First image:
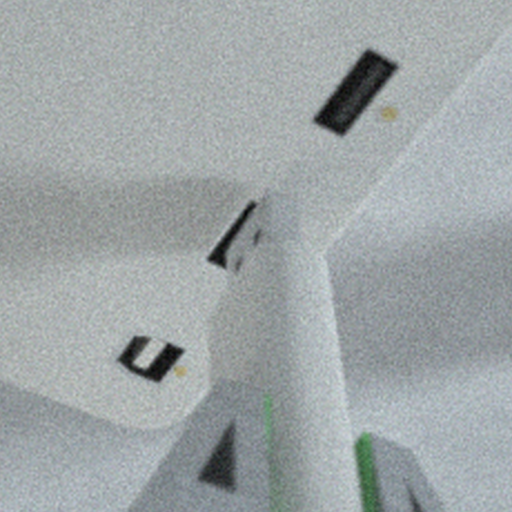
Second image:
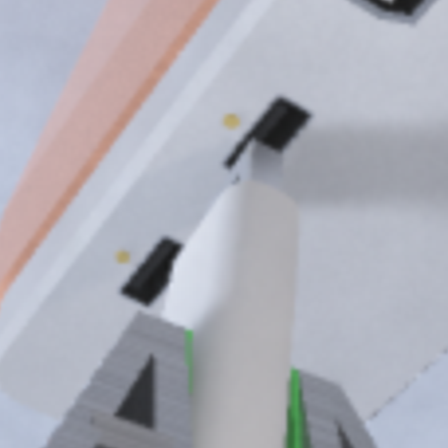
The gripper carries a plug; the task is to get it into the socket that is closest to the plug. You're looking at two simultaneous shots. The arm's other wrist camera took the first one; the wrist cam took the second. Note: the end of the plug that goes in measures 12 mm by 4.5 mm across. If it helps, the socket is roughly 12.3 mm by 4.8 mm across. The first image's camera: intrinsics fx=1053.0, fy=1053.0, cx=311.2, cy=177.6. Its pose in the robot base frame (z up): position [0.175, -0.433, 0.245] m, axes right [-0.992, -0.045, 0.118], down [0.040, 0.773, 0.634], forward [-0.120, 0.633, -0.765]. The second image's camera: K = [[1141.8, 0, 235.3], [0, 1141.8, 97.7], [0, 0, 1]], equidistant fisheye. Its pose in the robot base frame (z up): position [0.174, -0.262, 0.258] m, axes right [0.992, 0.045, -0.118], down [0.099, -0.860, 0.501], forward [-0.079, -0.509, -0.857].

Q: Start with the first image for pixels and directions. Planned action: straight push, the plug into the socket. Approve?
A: No. Swing the plug's tail end 3 degrees to the left and 2 degrees toward the viewer, pivoting on its tip. Twist it 4 degrees clockwise, as seen from its tail end. Shift the plug 2 mm to the left and 4 mm away from the viewer. Then push it straight in.
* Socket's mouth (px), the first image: (242, 237)
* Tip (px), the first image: (261, 226)
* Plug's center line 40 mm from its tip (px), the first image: (281, 490)
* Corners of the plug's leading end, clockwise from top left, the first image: (267, 188), (298, 199), (255, 262), (225, 252)
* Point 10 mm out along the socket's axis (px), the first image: (240, 288)
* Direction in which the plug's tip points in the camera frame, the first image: [-0.09, -0.62, 0.78]
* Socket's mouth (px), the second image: (267, 140)
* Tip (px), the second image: (244, 181)
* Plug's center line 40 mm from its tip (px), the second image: (210, 423)
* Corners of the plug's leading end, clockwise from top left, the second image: (252, 137), (285, 154), (237, 221), (205, 206)
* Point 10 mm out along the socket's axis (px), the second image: (266, 190)
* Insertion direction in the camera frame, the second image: [0.03, -0.55, 0.83]
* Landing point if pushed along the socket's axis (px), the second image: (245, 166)
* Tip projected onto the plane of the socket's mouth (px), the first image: (261, 212)
